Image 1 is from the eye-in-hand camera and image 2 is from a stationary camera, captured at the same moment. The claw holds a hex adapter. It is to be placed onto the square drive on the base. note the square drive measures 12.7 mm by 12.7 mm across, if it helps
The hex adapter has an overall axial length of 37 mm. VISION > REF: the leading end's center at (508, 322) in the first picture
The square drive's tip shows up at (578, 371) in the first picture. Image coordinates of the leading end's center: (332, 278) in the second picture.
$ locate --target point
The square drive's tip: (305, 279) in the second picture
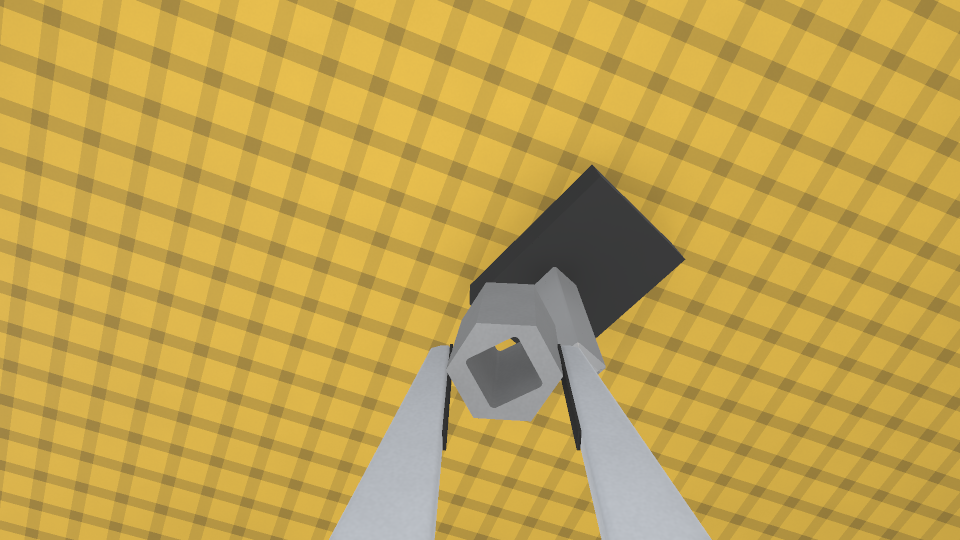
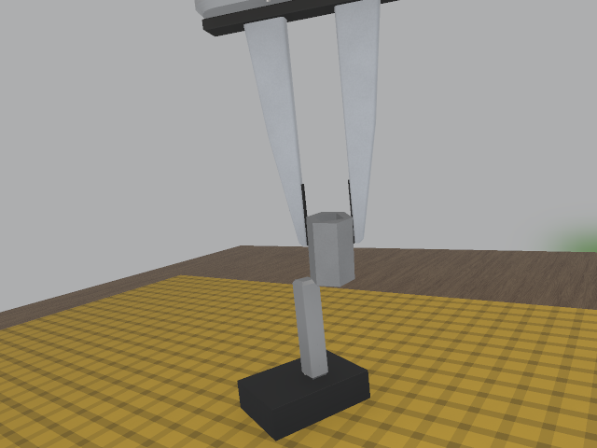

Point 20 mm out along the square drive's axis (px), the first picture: (589, 411)
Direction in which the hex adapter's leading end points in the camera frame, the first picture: [0.07, -0.23, 0.97]
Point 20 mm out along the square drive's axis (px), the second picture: (302, 247)
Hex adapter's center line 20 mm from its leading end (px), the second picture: (330, 245)
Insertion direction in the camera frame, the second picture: [0.10, 0.99, 0.11]
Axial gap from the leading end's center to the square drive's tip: 4.6 mm
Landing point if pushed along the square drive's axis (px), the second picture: (333, 286)
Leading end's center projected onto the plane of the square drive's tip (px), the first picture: (507, 314)

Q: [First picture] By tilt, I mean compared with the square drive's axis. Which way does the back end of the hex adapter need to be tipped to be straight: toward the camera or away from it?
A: The back end needs to be tipped away from the camera.

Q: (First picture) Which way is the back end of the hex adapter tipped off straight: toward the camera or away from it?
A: The back end is tipped toward the camera.

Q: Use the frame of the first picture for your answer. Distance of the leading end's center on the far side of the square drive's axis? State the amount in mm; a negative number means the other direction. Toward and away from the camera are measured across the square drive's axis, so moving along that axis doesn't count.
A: -22.8

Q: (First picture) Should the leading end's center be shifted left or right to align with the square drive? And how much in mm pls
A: 16.8 mm right

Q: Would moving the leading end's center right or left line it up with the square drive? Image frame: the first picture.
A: Right

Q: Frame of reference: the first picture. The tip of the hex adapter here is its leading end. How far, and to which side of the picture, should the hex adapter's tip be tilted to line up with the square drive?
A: 2° to the left

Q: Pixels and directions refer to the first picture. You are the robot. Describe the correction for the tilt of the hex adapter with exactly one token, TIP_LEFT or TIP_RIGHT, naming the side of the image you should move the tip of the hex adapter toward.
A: TIP_LEFT

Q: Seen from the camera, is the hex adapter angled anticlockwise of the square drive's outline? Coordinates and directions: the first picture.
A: No

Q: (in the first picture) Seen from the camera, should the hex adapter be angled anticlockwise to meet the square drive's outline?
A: Yes
